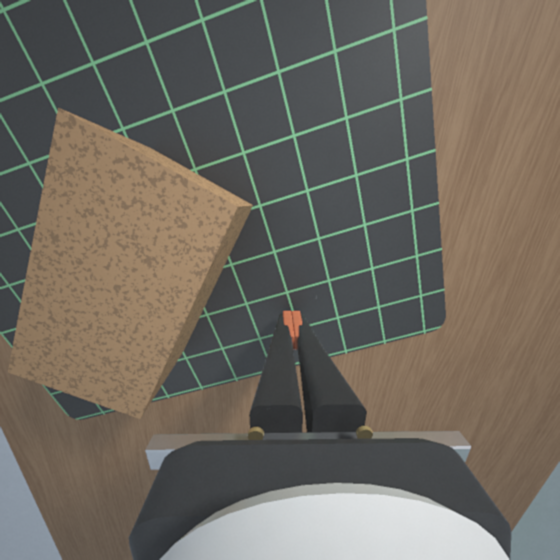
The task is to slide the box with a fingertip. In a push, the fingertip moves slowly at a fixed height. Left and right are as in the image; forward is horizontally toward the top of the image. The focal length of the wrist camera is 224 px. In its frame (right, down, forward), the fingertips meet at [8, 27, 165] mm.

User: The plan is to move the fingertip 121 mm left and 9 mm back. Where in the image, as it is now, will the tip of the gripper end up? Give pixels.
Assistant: [128, 328]

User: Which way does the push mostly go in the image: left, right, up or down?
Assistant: left

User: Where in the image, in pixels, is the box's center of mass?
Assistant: [145, 278]

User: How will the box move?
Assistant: It slides, and turns clockwise by about 35° (seen from above).
